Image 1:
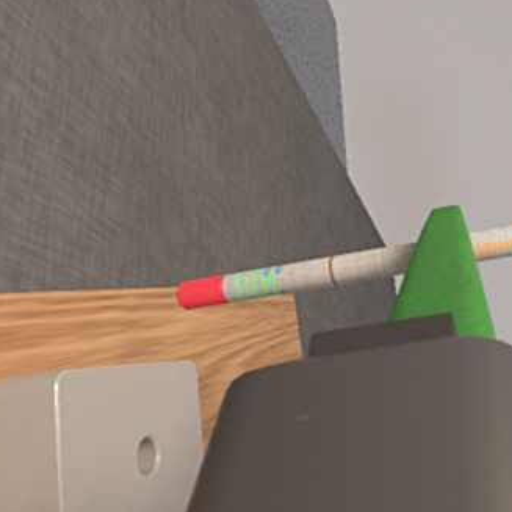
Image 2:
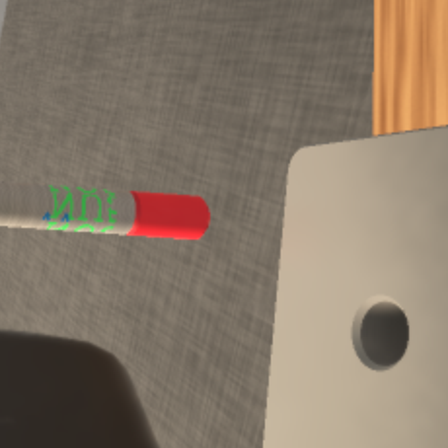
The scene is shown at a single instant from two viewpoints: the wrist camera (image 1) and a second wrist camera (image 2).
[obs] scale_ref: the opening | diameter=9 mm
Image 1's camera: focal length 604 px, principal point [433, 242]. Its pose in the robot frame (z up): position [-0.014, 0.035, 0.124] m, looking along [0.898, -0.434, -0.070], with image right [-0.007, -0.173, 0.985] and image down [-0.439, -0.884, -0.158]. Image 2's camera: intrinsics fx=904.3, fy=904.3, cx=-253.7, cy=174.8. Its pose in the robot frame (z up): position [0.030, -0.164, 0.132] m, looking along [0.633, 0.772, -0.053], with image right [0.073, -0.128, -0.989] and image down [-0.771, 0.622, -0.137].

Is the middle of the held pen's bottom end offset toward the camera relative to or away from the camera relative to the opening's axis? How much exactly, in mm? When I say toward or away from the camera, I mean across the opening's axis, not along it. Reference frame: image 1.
17.1 mm away

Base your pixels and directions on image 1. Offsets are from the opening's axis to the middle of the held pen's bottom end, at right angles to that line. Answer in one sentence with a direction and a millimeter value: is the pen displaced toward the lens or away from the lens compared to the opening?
It is displaced 17.1 mm away from the lens.

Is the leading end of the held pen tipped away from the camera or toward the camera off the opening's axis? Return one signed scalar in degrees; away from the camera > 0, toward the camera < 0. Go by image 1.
4
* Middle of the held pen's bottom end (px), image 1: [183, 296]
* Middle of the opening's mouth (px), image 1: [149, 456]
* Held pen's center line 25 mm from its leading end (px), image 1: [265, 282]
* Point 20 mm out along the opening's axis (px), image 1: [226, 445]
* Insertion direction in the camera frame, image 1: [-0.98, 0.16, 0.07]
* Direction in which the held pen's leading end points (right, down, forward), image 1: [-0.98, 0.17, 0.13]
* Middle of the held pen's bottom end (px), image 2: [200, 217]
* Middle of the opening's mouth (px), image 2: [379, 332]
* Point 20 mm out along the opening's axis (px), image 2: [240, 314]
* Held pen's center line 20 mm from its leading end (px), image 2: [95, 210]
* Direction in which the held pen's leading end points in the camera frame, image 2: [1.00, 0.07, 0.06]
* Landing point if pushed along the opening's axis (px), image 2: [219, 220]
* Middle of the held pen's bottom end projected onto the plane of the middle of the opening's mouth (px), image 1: [171, 298]
